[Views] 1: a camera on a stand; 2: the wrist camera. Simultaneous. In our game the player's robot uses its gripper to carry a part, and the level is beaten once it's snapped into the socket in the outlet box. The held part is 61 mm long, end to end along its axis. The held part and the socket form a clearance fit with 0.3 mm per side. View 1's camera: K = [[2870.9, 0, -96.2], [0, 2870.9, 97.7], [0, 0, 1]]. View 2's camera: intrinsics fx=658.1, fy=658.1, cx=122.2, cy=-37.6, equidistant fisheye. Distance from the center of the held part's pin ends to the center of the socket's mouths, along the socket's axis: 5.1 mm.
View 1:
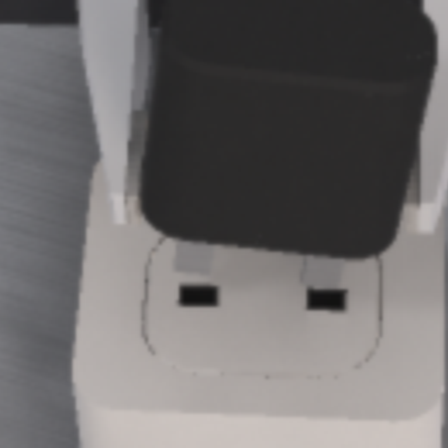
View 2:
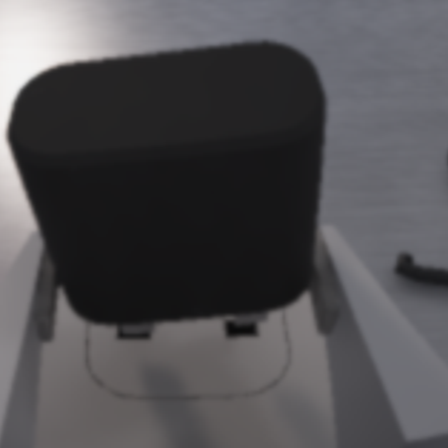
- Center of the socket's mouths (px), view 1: (262, 297)
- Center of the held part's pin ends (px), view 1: (256, 273)
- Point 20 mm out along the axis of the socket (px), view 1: (260, 227)
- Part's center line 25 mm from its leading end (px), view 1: (273, 179)
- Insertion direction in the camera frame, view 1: [0.11, 0.64, 0.76]
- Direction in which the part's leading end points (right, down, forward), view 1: [-0.02, 0.67, 0.74]
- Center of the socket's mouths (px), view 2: (187, 329)
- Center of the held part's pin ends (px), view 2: (194, 321)
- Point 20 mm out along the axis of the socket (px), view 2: (193, 273)
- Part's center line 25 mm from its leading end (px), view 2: (184, 251)
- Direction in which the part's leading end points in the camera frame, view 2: [0.15, 0.87, 0.48]
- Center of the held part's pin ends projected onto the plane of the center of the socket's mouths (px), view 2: (193, 334)
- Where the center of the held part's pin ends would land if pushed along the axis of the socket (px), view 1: (256, 291)

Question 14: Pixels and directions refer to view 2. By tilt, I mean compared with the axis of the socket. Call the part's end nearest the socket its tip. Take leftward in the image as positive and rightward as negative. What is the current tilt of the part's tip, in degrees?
-7°

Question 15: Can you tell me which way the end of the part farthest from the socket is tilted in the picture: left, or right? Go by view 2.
Left

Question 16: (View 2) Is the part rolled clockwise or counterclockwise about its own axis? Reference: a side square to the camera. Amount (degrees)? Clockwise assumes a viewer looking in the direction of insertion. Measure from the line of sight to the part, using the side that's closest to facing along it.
4° clockwise

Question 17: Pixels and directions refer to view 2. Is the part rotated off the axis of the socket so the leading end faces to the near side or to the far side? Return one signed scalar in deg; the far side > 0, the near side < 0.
4

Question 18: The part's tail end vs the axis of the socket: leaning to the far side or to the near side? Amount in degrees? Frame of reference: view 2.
4° to the near side

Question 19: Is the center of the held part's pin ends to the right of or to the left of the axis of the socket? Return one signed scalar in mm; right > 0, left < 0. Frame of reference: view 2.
1.2

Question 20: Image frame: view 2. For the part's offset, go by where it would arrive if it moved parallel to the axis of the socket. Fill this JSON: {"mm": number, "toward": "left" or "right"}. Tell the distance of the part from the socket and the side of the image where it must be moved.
{"mm": 1.2, "toward": "left"}
